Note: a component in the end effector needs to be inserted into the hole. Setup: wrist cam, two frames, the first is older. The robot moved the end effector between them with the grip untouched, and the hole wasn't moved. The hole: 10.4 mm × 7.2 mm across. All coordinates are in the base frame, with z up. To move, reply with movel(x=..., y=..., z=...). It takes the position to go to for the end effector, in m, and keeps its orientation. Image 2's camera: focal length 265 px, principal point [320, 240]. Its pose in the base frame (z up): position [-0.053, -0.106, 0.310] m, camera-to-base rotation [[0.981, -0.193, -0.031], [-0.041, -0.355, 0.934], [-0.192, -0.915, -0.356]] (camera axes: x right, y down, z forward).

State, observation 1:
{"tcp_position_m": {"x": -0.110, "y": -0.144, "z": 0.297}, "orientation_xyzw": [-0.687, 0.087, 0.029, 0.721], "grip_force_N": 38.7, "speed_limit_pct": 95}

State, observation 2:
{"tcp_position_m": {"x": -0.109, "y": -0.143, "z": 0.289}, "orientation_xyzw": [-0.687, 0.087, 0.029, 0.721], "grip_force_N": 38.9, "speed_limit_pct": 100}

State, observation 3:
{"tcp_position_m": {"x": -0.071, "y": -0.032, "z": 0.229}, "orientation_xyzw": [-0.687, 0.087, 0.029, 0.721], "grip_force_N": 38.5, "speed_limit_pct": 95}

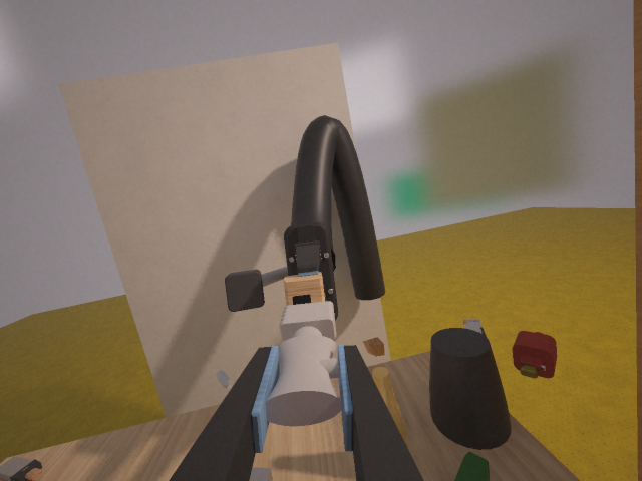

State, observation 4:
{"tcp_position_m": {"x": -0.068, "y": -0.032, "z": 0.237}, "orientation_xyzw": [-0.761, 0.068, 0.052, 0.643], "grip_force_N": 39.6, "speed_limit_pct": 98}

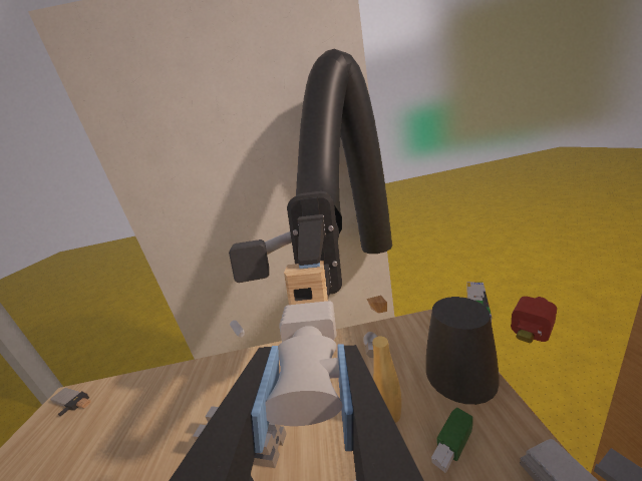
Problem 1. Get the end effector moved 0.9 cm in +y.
movel(x=-0.068, y=-0.023, z=0.237)

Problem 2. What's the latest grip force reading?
39.6 N

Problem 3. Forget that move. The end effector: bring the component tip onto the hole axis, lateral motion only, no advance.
movel(x=-0.073, y=-0.032, z=0.237)
